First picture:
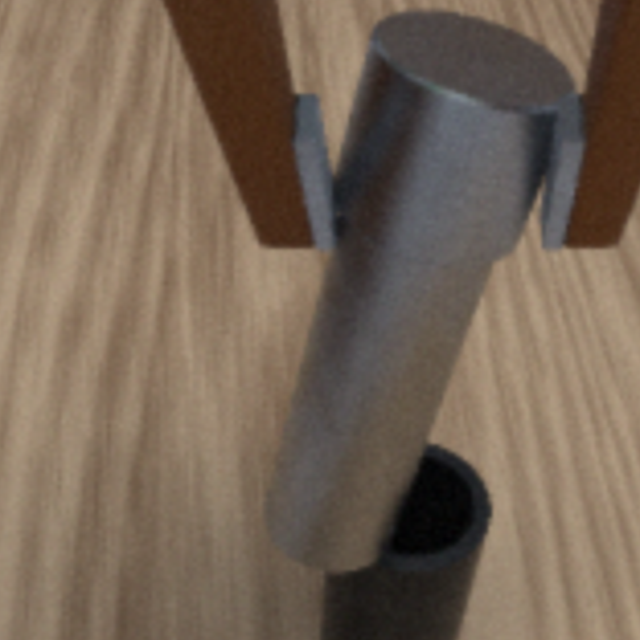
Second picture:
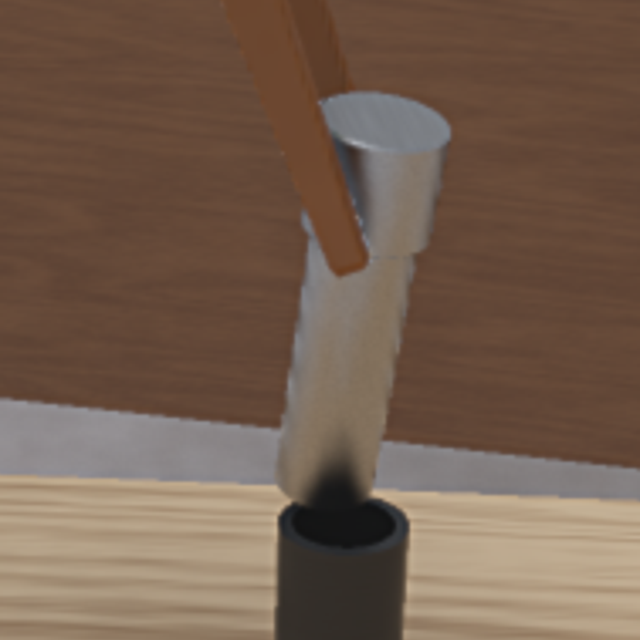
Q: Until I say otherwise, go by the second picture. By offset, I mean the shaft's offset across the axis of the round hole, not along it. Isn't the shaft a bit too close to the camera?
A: No
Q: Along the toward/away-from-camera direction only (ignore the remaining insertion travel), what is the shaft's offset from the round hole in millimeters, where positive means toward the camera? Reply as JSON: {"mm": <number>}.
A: {"mm": -13.2}
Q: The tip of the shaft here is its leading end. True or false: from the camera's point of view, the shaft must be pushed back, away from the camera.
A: False
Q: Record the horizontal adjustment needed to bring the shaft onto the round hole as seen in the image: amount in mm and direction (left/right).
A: 4.2 mm right
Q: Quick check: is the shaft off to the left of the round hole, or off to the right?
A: It's off to the left.
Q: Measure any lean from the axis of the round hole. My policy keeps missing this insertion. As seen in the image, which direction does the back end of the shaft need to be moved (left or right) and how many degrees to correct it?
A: Left, 6 degrees
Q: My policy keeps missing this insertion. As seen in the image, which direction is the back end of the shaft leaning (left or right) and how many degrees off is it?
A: Right, 6 degrees
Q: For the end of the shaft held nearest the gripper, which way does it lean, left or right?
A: right
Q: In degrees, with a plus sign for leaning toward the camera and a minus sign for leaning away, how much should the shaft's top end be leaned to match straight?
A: -10°
